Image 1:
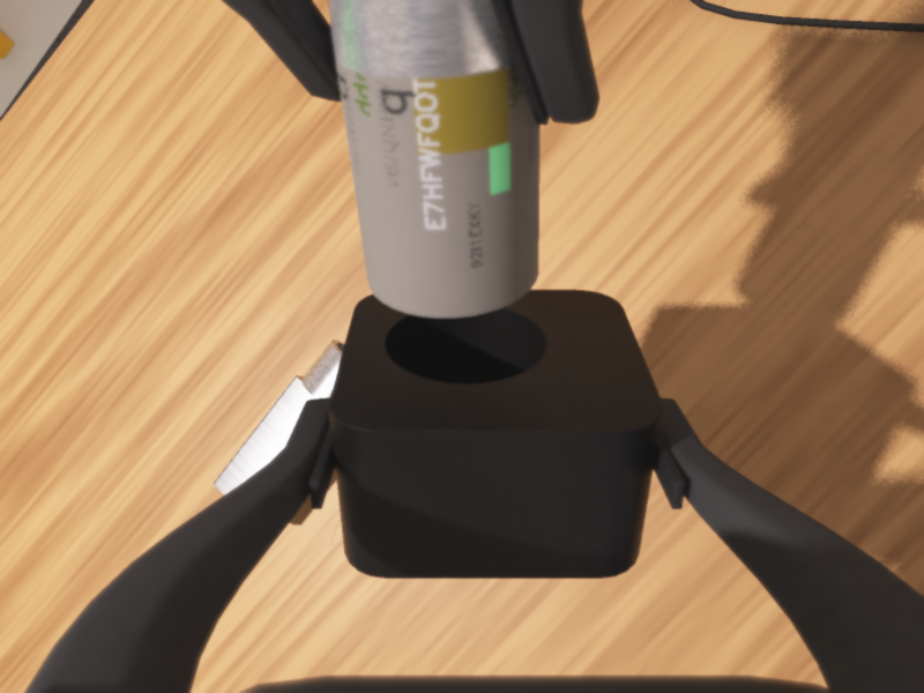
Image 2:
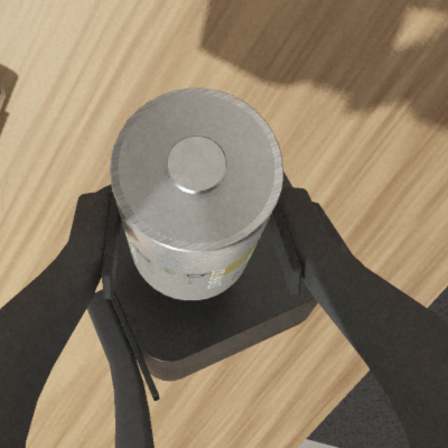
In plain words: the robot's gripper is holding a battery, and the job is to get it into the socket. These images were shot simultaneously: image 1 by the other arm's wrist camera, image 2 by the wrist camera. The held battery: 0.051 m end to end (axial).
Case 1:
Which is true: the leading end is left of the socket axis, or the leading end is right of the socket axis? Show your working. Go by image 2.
Leading end at (190, 239), socket at (186, 235)
Gap along the axis ≈ 15.0 mm
Pushed straight in, it lands at (189, 260)
Its miss has a component of 4.2 px right
Scale that way ≈ 4.25 px/mm
Offset = 4.2 / 4.25 = 1.0 mm
=> right
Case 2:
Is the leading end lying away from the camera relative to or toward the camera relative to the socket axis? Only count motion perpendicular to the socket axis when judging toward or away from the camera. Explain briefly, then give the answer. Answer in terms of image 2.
Image 2: leading end at (190, 239), socket at (186, 235)
Image 1: leading end at (453, 273), socket at (465, 340)
Let g be the gap along the axis, d the offset away from image 2's camera, and s the offset to the right in image 2
s ≈ 1.0 mm
In image 2 it looks -0.8 mm out along the axis: 0.33 g + 0.94 d - 0.01 s = -0.8
In image 1 it looks 10.2 mm out along the axis: 0.87 g + 0.43 d - 0.23 s = 10.2
Solving: g = 15.0 mm, d = -6.1 mm
=> toward
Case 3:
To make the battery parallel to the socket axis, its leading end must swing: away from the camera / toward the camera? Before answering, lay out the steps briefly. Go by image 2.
Leading end at (190, 239)
50 mm back along its center line: (196, 166)
If it were straight, that would be at (197, 132)
The difference has a component of 32.7 px toward the camera
At about 5.96 px/mm, that's 32.7 / 5.96 = 5.5 mm
Its rear end leans asin(5.5 / 50) = 6° that way, so its leading end points away from the camera
=> toward
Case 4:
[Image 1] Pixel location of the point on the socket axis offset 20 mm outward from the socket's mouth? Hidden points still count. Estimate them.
(466, 228)
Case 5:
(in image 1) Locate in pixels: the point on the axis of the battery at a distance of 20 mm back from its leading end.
(444, 145)
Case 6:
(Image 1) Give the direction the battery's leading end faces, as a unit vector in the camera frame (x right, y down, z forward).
[0.05, 0.81, 0.58]
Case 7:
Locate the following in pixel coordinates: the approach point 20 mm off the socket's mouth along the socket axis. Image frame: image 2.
(188, 204)
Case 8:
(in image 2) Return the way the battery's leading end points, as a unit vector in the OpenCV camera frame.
[0.03, 0.31, 0.95]
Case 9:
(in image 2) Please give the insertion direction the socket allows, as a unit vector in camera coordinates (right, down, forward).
[0.02, 0.42, 0.91]
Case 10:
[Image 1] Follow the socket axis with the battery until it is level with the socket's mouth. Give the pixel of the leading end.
(453, 357)
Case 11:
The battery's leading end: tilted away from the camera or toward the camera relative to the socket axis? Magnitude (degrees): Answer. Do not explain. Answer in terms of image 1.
6° away
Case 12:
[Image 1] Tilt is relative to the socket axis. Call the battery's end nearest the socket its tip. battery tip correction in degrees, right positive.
-3
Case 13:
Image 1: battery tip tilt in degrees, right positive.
3
